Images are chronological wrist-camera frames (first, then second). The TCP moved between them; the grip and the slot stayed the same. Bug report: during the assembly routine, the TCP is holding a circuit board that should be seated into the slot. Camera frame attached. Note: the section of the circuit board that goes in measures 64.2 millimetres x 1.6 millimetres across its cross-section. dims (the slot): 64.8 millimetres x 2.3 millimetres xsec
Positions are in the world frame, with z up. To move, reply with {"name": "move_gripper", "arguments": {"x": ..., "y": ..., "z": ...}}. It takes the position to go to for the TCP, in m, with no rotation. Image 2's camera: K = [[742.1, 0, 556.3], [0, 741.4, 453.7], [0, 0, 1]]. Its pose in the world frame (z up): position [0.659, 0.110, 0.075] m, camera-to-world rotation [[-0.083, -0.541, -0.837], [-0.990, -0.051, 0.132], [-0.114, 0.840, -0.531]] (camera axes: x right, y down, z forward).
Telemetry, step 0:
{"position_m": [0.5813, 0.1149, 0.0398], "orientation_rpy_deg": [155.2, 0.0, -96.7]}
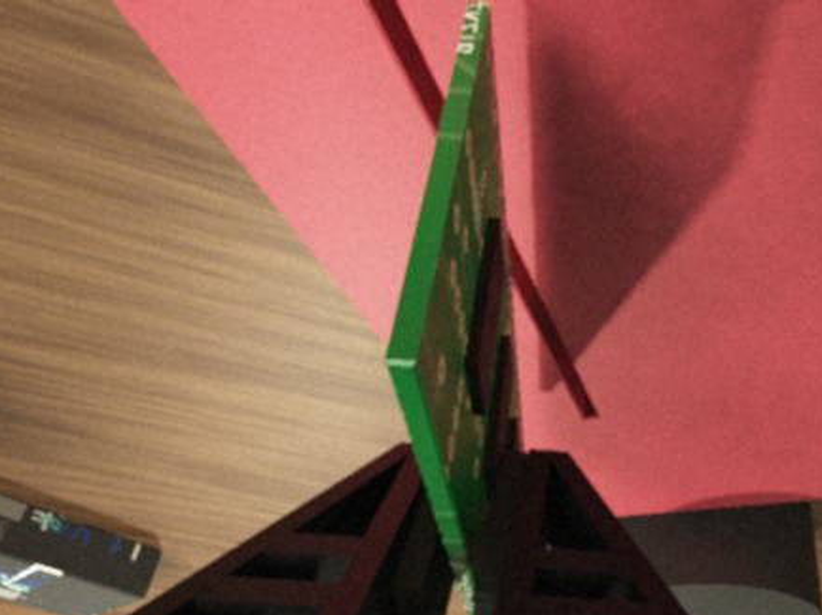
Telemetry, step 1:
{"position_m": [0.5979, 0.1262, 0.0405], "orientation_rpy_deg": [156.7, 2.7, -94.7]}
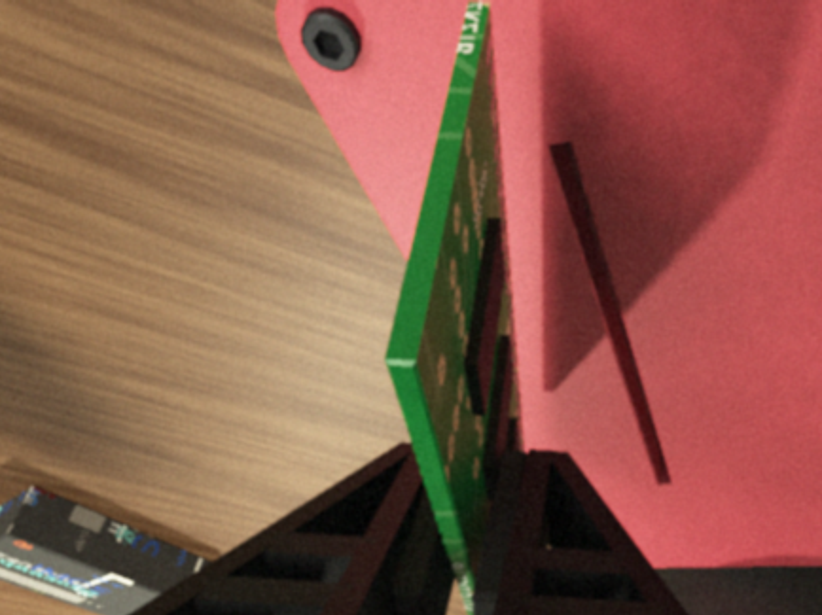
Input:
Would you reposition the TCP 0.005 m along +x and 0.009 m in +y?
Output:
{"name": "move_gripper", "arguments": {"x": 0.6029, "y": 0.1352, "z": 0.0405}}

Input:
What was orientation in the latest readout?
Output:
[156.7, 2.7, -94.7]
